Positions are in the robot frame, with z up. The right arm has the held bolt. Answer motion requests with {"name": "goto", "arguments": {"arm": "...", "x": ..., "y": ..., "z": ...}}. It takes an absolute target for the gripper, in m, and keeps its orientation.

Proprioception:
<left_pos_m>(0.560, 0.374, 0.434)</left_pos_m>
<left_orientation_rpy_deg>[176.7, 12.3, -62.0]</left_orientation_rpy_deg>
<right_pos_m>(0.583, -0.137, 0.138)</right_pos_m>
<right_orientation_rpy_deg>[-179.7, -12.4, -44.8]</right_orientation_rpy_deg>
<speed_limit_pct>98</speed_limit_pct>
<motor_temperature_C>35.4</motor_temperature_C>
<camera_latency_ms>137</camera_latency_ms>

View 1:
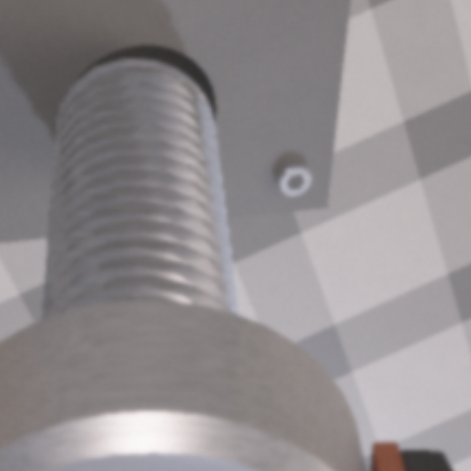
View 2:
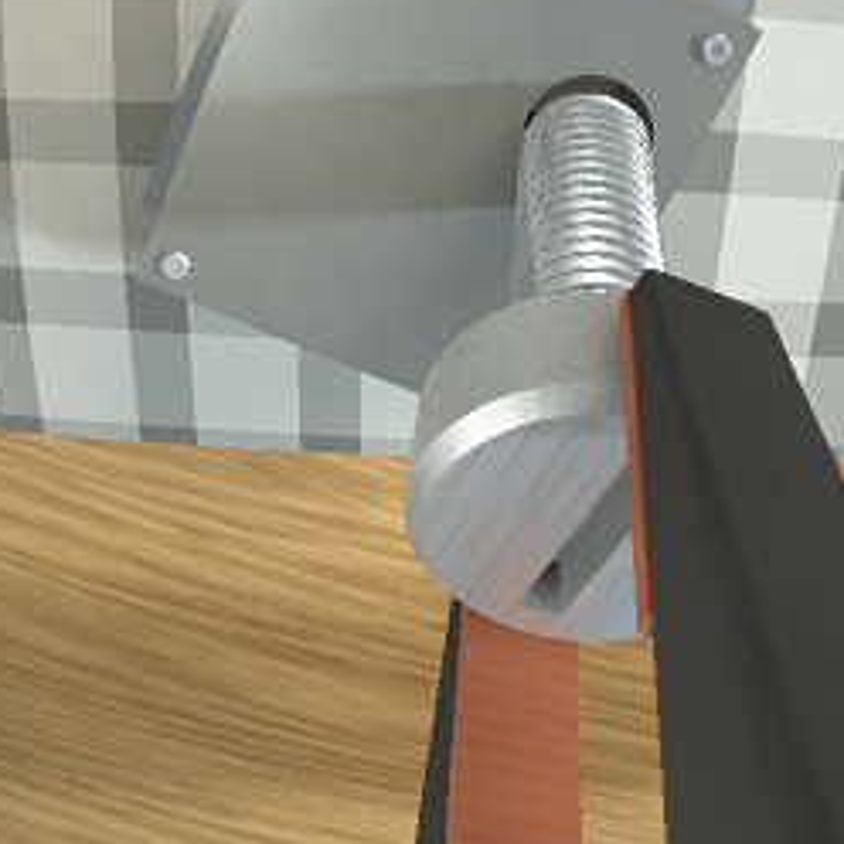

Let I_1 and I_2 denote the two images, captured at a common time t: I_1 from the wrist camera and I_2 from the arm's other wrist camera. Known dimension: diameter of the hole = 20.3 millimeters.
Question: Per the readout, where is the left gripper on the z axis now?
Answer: 0.434 m
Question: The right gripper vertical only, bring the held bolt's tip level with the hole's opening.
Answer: {"name": "goto", "arguments": {"arm": "right", "x": 0.583, "y": -0.137, "z": 0.136}}
